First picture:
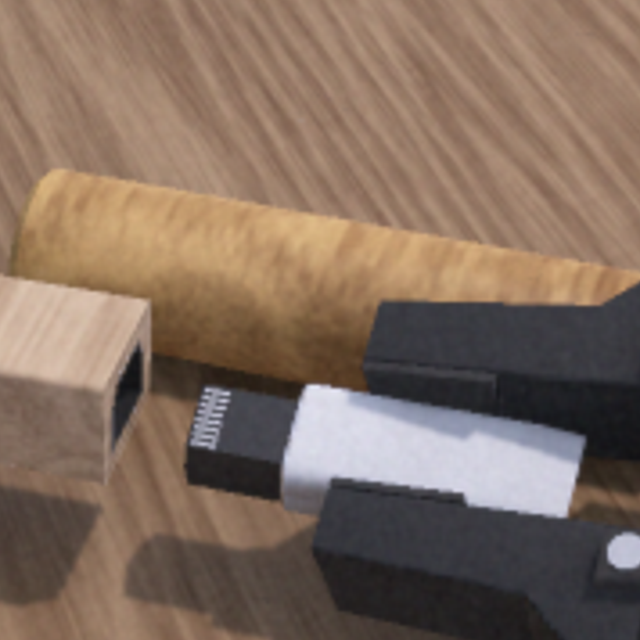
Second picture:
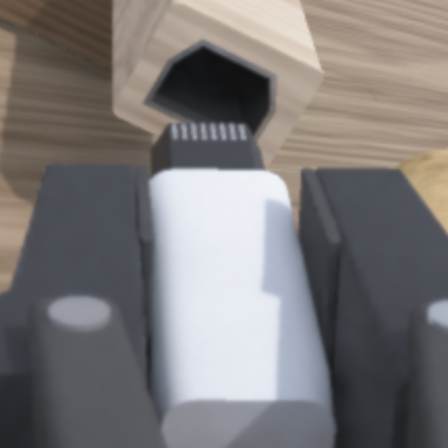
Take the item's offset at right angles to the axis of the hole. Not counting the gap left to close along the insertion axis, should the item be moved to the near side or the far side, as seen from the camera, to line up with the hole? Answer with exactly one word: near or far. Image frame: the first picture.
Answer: near

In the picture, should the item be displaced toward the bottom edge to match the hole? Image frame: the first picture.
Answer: No

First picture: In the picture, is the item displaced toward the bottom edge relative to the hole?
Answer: Yes
